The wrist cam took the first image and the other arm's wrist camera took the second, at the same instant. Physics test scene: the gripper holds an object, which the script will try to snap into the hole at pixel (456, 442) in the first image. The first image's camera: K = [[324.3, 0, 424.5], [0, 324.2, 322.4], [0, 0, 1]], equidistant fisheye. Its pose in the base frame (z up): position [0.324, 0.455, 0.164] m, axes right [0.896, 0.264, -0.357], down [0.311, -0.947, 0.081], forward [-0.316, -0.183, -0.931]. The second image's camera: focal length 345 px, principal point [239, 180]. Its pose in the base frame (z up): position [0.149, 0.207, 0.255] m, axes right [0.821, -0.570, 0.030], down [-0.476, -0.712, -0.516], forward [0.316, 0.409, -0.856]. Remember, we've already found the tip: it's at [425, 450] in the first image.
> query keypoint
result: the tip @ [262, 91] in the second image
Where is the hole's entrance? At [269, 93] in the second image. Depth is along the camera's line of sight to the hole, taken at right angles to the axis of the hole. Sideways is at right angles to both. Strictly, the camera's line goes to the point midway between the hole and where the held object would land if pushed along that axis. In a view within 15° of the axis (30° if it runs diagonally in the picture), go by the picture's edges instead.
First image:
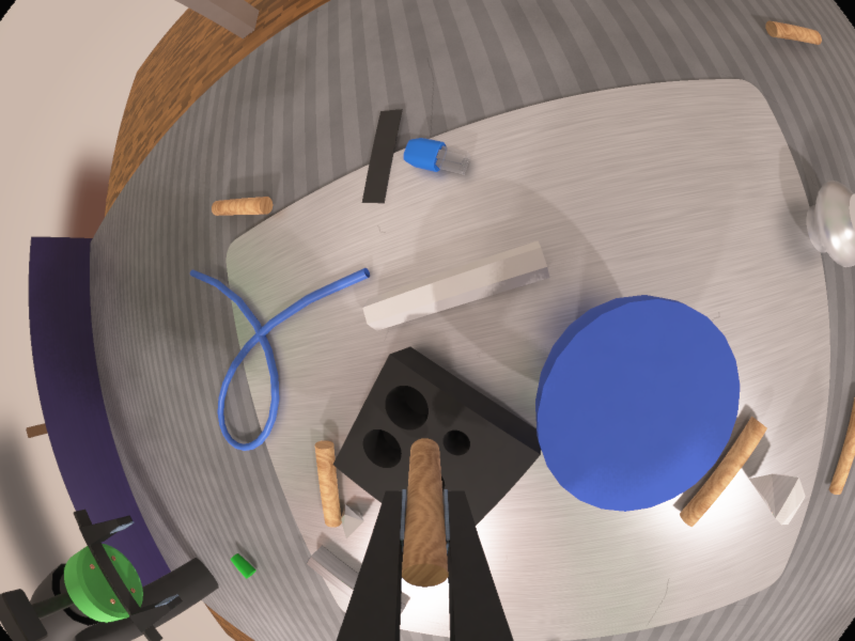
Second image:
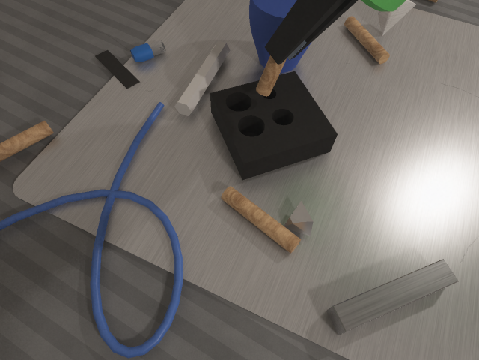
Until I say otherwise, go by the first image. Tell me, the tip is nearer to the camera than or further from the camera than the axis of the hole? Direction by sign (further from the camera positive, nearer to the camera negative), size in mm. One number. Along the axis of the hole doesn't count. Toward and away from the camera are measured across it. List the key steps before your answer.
The first image: tip at [425, 450], hole at [456, 442]
The second image: tip at [262, 91], hole at [269, 93]
Let g be the gap along the axis, d the offset away from the first image's camera, and s the offset to the right in the first image
s ≈ -9.8 mm
In the first image it looks 10.7 mm out along the axis: 0.5 g + 0.87 d + 0.05 s = 10.7
In the second image it looks 1.0 mm out along the axis: 0.71 g - 0.62 d + 0.33 s = 1.0
Solving: g = 11.4 mm, d = 6.3 mm
=> 6.3

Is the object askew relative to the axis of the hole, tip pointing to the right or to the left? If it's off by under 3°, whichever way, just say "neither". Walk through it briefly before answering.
Tip at [425, 450]
50 mm back along its center line: [425, 529]
If it were straight, that would be at [371, 510]
The difference has a component of 53.2 px to the right
At about 2.98 px/mm, that's 53.2 / 2.98 = 17.9 mm
Its back end leans asin(17.9 / 50) = 21° that way, so its tip points to the left
=> Left
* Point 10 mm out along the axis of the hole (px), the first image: [450, 452]
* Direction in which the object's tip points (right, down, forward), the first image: [0.00, -0.19, 0.98]
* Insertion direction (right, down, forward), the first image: [0.36, -0.08, 0.93]
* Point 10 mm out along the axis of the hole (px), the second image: [270, 85]
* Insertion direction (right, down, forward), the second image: [-0.03, 0.52, 0.86]
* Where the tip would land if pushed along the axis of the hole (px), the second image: [261, 100]
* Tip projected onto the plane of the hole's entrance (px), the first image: [433, 440]

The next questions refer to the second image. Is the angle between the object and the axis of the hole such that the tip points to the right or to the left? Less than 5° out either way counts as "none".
Left

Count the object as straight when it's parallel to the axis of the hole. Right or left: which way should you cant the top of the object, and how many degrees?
Left, 16 degrees
